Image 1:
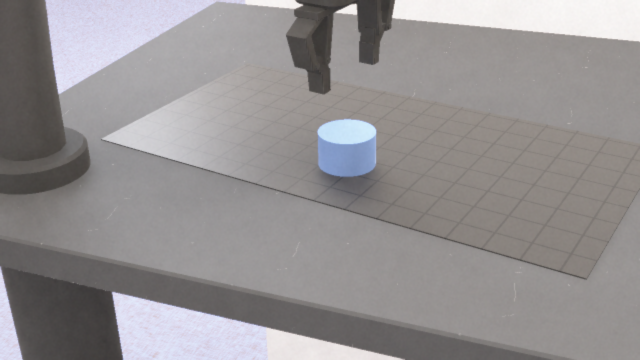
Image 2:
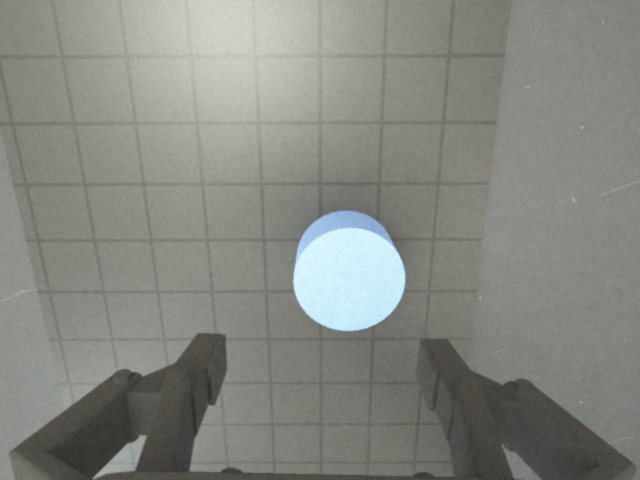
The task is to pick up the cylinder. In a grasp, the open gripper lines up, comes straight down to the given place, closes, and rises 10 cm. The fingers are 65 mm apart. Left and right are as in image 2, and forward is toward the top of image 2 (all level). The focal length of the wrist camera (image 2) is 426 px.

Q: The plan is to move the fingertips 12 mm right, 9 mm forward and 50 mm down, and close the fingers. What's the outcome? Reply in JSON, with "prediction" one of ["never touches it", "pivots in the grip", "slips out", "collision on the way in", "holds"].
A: {"prediction": "holds"}

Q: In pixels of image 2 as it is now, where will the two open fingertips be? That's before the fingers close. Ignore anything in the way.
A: (274, 270) and (420, 274)

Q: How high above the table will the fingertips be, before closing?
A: 23 mm

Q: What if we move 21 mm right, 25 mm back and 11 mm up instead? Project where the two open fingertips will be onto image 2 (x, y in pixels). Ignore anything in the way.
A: (286, 435) and (480, 439)

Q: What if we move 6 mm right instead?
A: (244, 352) and (435, 356)
